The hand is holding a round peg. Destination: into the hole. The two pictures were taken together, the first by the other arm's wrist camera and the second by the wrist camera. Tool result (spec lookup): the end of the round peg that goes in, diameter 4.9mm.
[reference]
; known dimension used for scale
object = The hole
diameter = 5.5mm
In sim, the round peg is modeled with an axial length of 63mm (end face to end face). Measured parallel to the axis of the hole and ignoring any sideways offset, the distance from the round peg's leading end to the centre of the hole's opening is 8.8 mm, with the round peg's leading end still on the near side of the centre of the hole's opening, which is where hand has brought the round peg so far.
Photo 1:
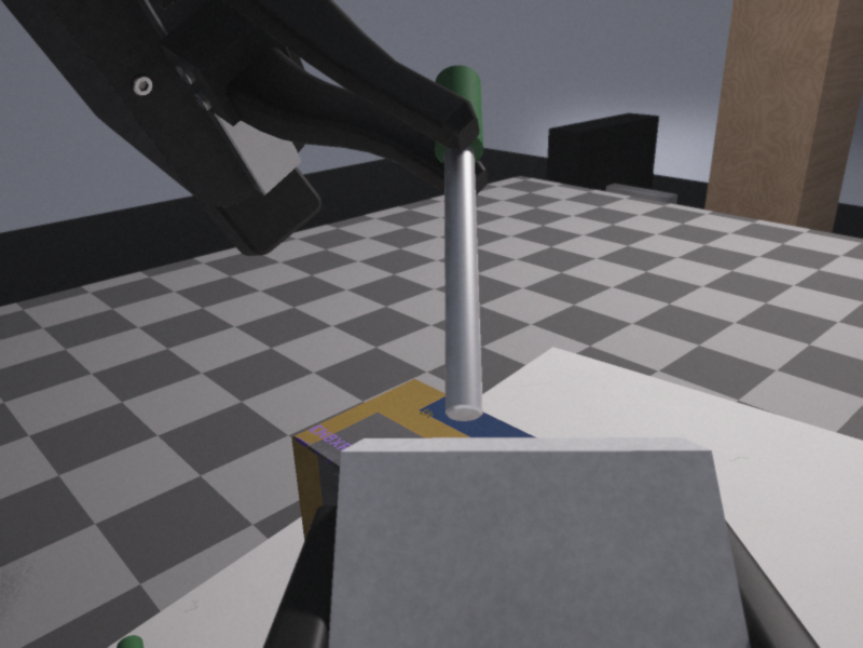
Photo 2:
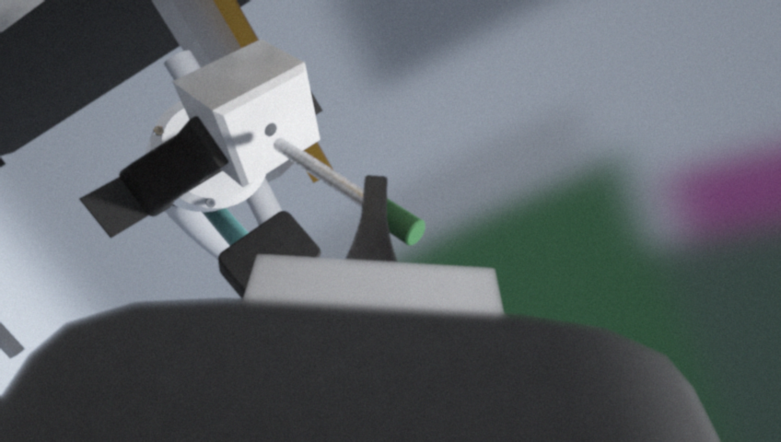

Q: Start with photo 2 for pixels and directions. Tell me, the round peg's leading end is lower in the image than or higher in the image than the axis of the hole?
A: Lower

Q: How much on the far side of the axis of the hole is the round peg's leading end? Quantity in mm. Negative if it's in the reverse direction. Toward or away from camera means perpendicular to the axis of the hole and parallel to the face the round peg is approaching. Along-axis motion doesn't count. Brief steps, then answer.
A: Photo 2: tip at (278, 143), hole at (270, 129)
Photo 1: tip at (464, 414), hole at (491, 480)
Let g be the gap along the axis, d the offset away from photo 2's camera, and s the offset downward in photo 2
s ≈ 2.5 mm
In photo 2 it looks 4.6 mm out along the axis: 0.69 g + 0.73 d - 0.01 s = 4.6
In photo 1 it looks 8.4 mm out along the axis: 0.96 g + 0.22 d + 0.16 s = 8.4
Solving: g = 8.8 mm, d = -2.0 mm
Answer: -2.0

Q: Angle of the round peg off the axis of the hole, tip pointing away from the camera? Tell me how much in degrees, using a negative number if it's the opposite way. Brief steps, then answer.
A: Tip at (278, 143)
50 mm back along its center line: (382, 211)
If it were straight, that would be at (382, 216)
The difference has a component of 2.4 px nearer to the camera
At about 1.73 px/mm, that's 2.4 / 1.73 = 1.4 mm
Its rear end leans asin(1.4 / 50) = 2° that way, so its tip points further from the camera
Answer: 2
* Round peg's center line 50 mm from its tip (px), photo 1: (458, 135)
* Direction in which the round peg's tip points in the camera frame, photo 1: [-0.01, 0.86, -0.50]
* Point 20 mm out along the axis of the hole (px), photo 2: (306, 154)
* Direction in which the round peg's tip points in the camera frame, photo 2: [-0.72, -0.47, 0.50]
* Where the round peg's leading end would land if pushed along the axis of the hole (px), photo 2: (263, 133)
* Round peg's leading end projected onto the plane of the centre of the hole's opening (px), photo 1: (465, 481)
